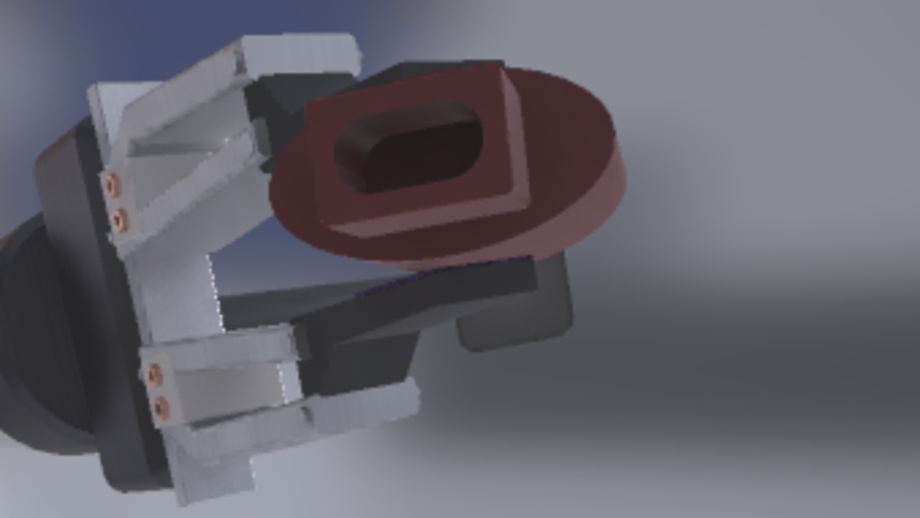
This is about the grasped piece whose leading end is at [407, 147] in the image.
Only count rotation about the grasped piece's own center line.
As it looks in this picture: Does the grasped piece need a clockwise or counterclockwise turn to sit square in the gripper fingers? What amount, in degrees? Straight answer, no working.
3 degrees counterclockwise
